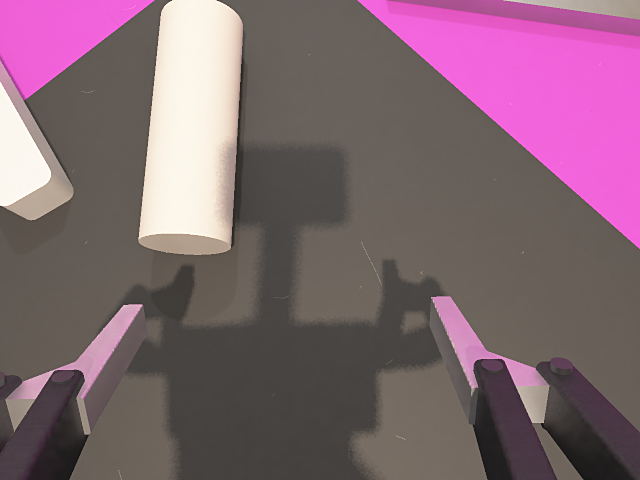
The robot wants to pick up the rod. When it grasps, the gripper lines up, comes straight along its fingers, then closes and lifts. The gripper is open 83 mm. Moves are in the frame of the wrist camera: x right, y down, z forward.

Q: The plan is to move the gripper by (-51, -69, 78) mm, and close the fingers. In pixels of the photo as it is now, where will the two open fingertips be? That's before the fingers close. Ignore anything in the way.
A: (87, 134) and (276, 129)

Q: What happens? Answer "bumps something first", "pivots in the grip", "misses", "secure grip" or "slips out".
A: slips out

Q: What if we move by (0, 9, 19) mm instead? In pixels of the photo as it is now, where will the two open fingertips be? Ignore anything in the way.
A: (164, 336) and (418, 330)

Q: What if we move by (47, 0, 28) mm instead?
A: (309, 307) and (550, 300)

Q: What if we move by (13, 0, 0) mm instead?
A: (190, 319) and (474, 311)

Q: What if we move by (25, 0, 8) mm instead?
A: (235, 315) and (505, 308)

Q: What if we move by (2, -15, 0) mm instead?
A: (152, 269) and (437, 261)

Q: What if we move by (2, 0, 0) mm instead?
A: (151, 319) and (436, 311)
